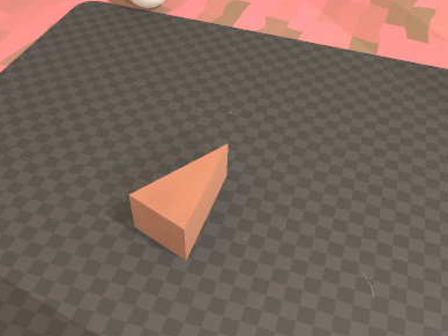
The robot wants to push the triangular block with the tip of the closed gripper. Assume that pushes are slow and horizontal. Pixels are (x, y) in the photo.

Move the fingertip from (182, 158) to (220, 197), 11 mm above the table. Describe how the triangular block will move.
It slides, and turns clockwise by about 40° (seen from above).
